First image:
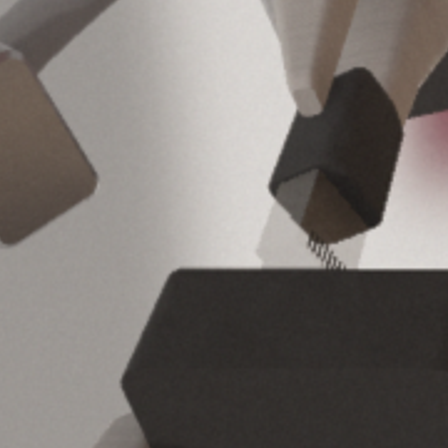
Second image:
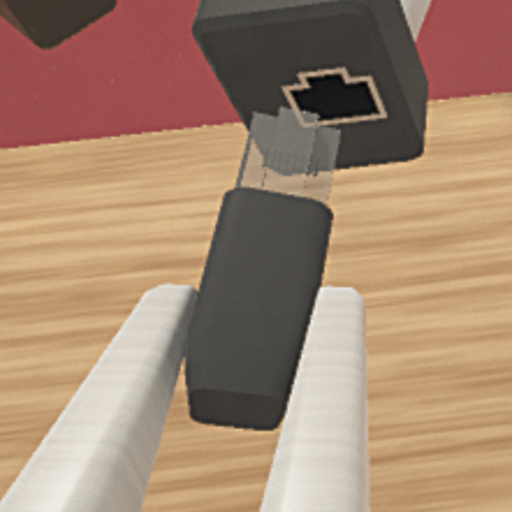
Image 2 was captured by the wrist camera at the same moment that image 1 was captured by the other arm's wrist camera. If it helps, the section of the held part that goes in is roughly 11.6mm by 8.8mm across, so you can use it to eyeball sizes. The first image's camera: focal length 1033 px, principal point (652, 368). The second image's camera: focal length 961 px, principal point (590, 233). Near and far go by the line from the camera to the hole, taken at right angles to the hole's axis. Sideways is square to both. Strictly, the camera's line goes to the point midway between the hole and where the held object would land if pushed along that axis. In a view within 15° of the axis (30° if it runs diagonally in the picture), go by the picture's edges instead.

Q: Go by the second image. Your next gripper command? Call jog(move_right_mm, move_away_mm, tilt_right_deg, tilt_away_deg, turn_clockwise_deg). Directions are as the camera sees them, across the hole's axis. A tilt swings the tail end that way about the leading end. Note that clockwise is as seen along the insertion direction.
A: jog(4.7, 7.5, 1, -1, -26)
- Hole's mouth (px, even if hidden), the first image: (351, 364)
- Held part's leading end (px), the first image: (303, 276)
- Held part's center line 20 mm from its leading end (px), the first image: (332, 184)
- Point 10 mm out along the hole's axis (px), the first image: (364, 309)
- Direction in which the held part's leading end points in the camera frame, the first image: [0.02, 0.73, -0.68]
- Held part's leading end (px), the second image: (296, 135)
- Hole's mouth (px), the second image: (335, 102)
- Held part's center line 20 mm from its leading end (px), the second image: (270, 251)
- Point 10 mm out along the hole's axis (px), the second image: (328, 148)
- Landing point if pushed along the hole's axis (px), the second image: (310, 60)
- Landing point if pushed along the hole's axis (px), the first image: (277, 358)
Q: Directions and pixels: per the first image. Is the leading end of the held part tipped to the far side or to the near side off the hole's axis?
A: Far side
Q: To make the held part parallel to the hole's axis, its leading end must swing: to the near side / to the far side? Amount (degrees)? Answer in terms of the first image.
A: 1.8 degrees to the near side
